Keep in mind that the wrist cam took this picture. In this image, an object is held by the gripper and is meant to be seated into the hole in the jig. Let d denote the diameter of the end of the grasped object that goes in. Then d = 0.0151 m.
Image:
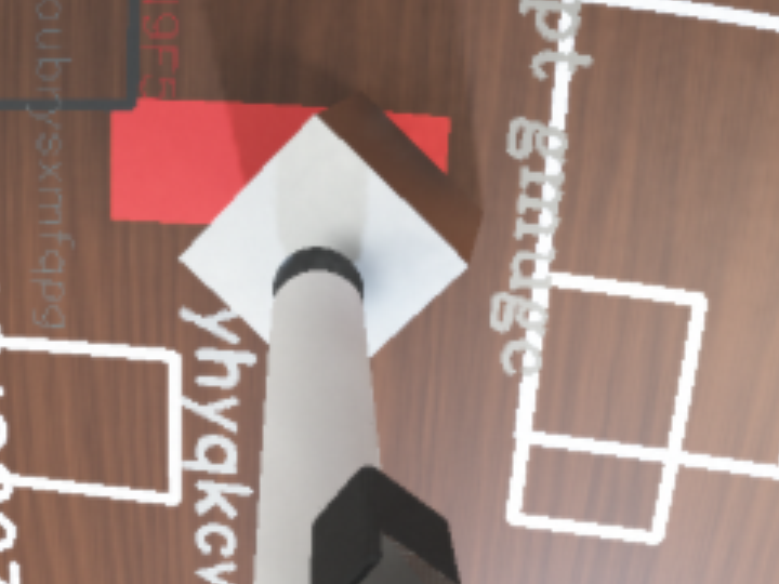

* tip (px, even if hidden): [317, 311]
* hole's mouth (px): [318, 291]
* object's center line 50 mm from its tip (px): [320, 471]
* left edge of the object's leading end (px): [276, 312]
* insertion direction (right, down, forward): [0.18, -0.48, 0.86]
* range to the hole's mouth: 19.8 cm
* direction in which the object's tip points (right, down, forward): [-0.02, -0.60, 0.80]
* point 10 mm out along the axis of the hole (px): [306, 307]
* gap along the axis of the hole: 11.4 mm
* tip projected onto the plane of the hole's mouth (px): [330, 293]
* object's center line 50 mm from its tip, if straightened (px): [241, 419]
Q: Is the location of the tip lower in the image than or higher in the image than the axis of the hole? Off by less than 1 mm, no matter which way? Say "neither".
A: neither
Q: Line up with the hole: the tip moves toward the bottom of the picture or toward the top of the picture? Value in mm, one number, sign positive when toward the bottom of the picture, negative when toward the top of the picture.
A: -0.2
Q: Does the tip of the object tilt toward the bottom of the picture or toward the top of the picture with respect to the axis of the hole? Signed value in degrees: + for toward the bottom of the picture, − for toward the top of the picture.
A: -8
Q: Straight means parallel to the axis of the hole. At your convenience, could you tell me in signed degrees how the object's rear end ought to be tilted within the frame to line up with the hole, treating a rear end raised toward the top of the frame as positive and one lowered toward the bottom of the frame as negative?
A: +8°
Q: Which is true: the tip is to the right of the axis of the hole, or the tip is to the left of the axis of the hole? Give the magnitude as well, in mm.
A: right, 2.1 mm
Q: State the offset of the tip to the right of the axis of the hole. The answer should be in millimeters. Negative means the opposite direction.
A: 2.1
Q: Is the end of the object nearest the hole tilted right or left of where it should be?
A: left
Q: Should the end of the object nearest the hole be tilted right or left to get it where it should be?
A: right
